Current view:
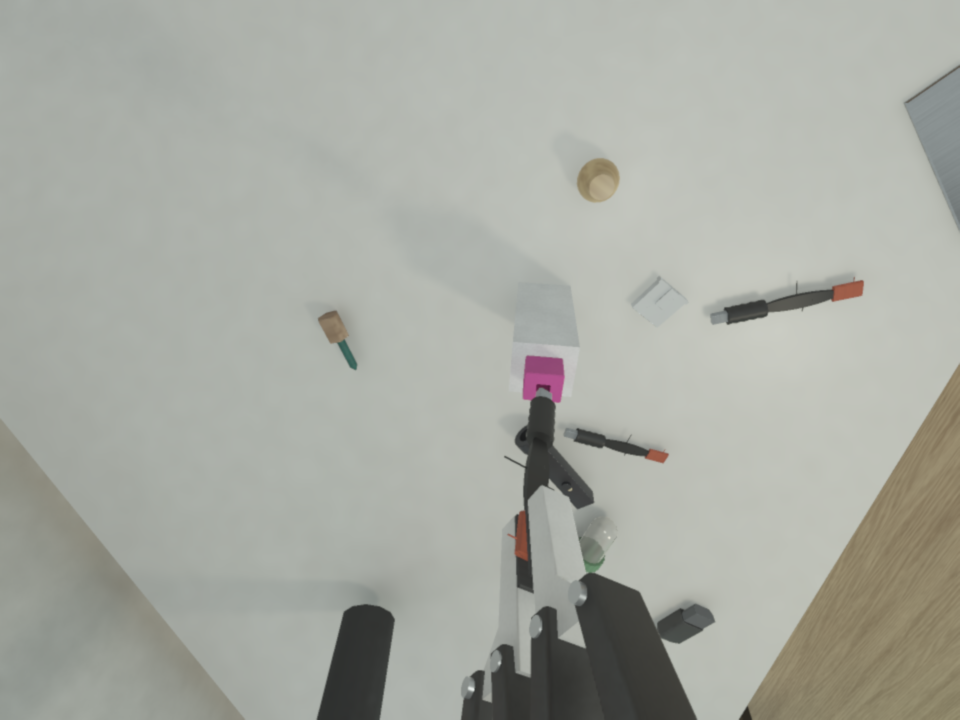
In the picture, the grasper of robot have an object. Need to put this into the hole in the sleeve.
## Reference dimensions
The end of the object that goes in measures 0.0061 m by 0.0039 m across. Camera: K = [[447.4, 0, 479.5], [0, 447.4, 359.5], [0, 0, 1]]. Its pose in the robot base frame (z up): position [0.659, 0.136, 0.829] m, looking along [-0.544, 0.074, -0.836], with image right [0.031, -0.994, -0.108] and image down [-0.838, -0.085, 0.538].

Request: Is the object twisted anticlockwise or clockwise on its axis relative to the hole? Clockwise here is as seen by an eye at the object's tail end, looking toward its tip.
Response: clockwise
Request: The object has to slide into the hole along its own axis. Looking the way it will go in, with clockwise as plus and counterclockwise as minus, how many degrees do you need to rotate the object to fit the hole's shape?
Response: -27.4°
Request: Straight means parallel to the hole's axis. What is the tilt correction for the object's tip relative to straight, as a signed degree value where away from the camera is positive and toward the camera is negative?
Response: +1.8°
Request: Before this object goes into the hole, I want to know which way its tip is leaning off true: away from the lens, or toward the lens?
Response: Toward the lens
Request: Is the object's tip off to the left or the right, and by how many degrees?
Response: The right, 3.8°
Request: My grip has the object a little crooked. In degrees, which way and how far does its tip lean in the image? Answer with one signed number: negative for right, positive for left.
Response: -3.8°
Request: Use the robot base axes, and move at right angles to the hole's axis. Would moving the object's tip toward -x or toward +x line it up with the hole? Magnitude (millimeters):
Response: 5.9 mm -x
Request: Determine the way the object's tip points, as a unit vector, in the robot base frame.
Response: [0.04, -0.06, -1.00]
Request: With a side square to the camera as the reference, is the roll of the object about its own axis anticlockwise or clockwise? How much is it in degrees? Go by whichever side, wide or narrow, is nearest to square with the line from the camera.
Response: 29.5 degrees clockwise
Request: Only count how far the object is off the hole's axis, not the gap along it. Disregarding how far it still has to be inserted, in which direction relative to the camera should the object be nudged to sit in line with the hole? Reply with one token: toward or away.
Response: away
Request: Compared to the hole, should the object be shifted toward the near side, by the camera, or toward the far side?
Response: Toward the far side, 5.9 mm.
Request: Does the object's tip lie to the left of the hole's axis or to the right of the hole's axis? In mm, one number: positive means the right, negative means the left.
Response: 0.4
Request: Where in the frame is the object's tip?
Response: (544, 393)
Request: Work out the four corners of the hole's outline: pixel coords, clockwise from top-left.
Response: (536, 383), (551, 385), (549, 392), (535, 391)
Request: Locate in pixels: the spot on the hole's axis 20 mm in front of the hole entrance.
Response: (543, 417)
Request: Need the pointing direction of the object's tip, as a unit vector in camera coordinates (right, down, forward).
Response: [0.17, -0.56, 0.81]
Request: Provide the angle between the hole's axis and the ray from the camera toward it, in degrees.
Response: 36.2
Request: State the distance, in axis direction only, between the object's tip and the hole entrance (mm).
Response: 11.6
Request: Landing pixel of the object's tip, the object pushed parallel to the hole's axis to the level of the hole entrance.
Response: (543, 377)
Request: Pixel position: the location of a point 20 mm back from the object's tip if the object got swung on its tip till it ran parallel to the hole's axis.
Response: (544, 425)
